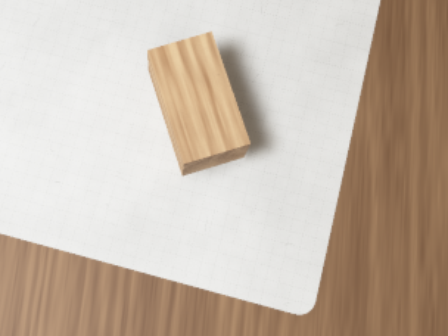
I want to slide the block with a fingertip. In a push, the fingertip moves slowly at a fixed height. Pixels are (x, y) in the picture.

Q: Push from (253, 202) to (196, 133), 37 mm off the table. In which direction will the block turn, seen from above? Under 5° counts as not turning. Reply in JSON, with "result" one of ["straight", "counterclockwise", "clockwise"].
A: {"result": "clockwise"}

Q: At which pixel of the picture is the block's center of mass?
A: (196, 105)
